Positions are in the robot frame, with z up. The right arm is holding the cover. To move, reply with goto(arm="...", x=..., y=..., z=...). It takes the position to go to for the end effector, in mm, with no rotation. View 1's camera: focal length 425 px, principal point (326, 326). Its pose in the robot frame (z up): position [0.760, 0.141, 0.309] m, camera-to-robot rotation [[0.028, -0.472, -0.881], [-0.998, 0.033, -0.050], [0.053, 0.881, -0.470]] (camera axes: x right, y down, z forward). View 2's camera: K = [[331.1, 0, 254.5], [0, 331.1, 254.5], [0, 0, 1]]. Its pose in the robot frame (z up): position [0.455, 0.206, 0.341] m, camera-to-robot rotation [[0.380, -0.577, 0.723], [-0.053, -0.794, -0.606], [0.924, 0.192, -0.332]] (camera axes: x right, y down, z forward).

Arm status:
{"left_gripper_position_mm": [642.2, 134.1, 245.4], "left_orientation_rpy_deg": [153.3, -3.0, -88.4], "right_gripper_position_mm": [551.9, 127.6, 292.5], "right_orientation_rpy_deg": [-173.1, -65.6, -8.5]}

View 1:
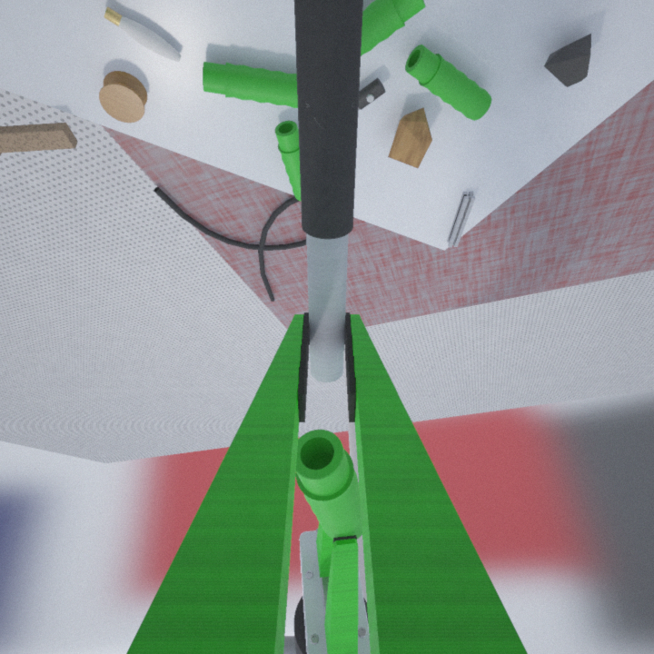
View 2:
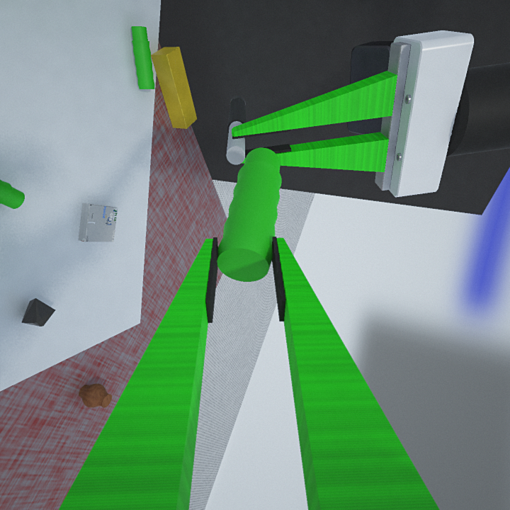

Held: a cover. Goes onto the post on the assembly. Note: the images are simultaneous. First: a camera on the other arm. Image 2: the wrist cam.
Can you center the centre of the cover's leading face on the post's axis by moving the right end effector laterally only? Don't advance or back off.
goto(arm="right", x=545.8, y=123.4, z=278.9)
